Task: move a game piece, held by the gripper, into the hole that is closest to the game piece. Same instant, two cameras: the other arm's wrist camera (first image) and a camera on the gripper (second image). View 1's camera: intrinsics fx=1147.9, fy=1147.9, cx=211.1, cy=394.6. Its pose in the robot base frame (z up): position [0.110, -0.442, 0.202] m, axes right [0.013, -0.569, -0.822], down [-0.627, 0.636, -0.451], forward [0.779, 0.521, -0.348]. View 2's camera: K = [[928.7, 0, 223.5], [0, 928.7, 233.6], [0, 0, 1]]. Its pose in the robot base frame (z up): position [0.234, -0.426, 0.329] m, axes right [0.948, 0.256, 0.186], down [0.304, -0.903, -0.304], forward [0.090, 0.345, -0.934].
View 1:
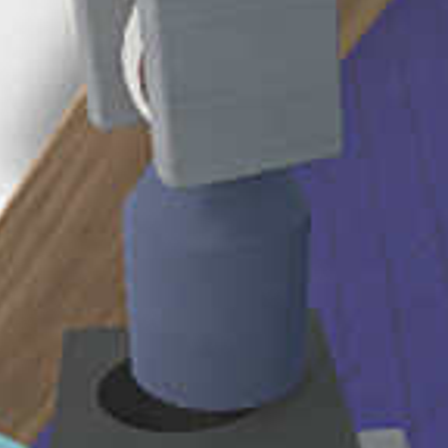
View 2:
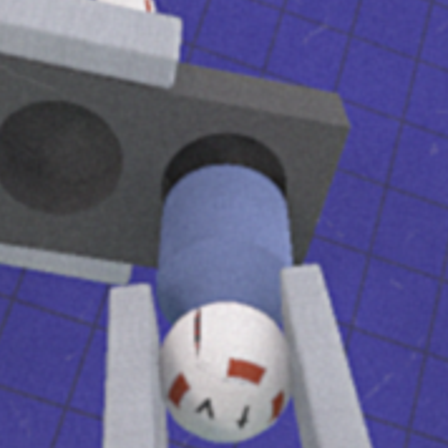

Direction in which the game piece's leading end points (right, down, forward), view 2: [0.00, -0.58, 0.81]
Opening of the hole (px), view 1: [184, 385]
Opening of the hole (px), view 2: [224, 189]
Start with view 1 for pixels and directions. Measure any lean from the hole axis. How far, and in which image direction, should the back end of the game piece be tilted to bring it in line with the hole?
3° to the left
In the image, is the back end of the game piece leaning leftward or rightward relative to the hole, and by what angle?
Rightward, 3°
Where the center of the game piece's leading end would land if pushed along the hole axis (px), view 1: [219, 378]
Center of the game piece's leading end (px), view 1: [218, 365]
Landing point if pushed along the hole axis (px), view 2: [224, 211]
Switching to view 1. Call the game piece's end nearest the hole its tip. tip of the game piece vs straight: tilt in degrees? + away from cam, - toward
+2°
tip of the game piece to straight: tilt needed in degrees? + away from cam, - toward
-2°
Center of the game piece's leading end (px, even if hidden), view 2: [225, 216]
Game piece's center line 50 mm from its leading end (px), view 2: [225, 380]
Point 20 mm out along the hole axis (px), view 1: [174, 267]
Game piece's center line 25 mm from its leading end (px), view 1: [216, 215]
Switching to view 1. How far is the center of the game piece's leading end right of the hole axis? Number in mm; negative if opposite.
5
